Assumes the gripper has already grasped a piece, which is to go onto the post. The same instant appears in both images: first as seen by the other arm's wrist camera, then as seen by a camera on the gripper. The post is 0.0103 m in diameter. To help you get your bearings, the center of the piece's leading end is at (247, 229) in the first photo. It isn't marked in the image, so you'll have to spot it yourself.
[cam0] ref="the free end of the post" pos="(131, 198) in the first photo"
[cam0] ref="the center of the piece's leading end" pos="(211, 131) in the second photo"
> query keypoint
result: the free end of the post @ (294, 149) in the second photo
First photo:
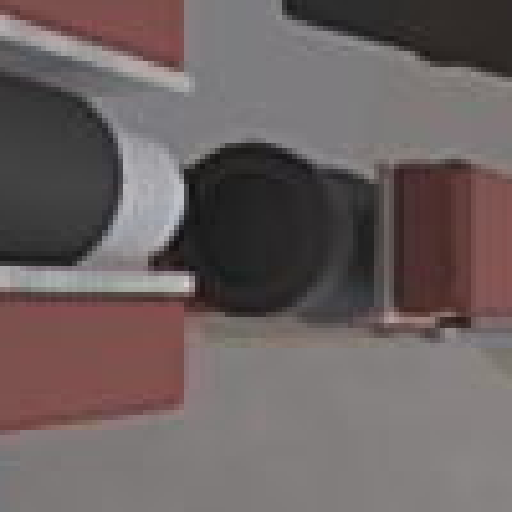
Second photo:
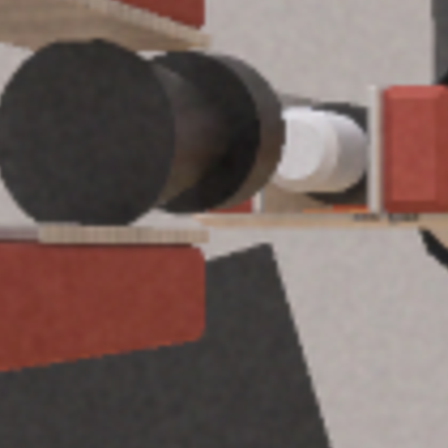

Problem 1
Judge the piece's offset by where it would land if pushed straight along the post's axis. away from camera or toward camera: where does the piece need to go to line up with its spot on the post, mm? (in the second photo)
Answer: toward camera, 1.3 mm

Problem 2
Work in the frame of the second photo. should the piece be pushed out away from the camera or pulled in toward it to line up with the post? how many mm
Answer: pulled in toward the camera, 1.3 mm

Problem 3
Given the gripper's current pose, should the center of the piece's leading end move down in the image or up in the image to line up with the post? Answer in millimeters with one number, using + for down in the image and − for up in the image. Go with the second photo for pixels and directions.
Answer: +1.0

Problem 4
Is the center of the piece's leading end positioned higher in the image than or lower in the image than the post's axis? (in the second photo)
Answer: Higher

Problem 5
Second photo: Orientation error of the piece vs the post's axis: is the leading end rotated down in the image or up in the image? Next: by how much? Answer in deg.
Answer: 3 deg up

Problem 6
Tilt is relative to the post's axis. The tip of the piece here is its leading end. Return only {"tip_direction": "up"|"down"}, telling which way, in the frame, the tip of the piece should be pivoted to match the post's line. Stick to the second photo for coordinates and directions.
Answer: {"tip_direction": "down"}
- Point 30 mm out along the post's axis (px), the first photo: (246, 219)
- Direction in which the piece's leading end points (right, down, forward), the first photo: [-0.34, -0.02, -0.94]
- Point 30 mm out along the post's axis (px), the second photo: (211, 141)
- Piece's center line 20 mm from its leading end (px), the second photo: (139, 134)
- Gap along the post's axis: 26.8 mm
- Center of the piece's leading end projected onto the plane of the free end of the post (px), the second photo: (285, 140)
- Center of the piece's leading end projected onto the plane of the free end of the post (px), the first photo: (144, 212)

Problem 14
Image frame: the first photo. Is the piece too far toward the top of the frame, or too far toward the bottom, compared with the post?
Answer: Too far toward the bottom

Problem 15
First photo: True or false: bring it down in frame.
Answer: False
